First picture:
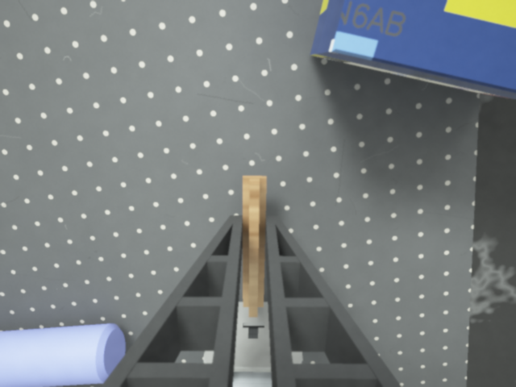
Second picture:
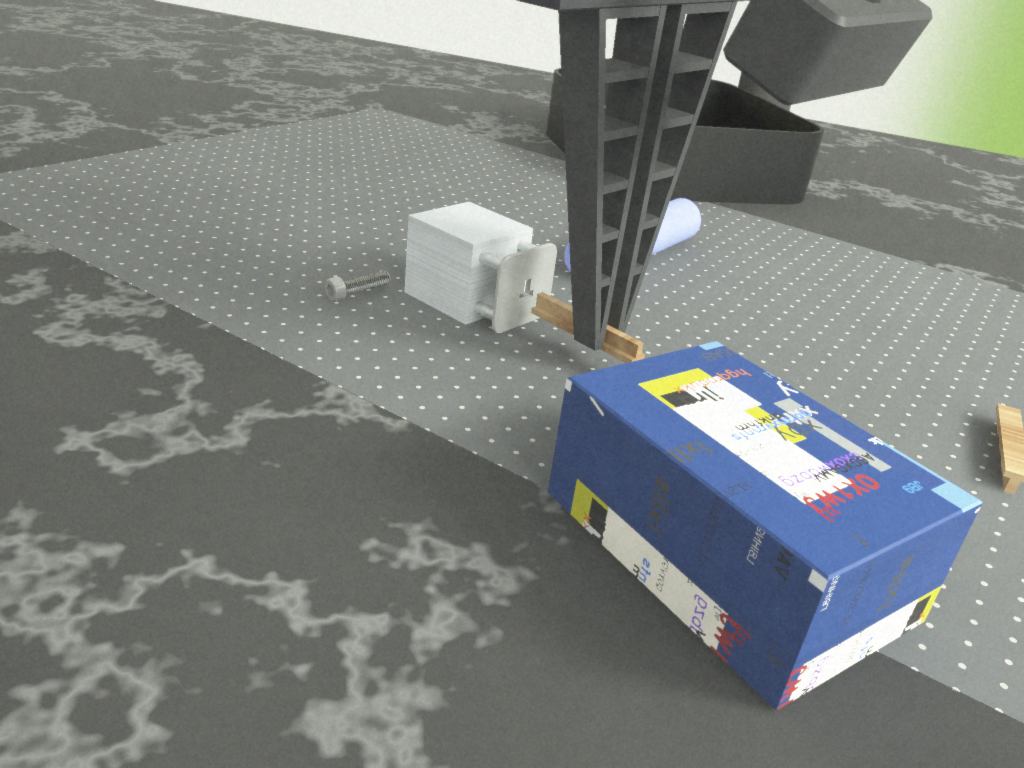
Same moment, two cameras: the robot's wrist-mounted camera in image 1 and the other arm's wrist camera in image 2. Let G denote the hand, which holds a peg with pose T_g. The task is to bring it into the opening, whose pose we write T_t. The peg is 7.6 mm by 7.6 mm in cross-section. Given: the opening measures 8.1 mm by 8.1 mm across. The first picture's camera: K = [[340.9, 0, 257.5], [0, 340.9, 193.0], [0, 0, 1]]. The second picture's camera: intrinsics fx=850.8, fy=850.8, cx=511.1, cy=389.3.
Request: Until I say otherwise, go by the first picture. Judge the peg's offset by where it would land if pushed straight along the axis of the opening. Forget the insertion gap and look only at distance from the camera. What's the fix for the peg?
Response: Move it toward the camera.
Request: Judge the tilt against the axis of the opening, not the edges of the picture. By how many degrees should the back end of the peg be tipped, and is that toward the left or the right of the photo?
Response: 2°, toward the left.
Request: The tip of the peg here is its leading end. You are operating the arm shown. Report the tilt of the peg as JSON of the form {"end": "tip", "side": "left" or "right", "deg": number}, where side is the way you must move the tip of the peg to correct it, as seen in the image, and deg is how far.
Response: {"end": "tip", "side": "right", "deg": 2}
